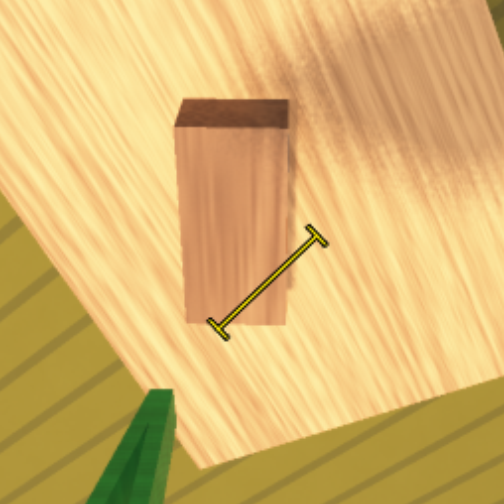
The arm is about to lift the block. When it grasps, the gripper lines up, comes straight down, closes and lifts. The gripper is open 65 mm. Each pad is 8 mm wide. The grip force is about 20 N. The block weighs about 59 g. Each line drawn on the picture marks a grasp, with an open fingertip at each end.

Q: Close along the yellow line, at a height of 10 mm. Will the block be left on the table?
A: Yes
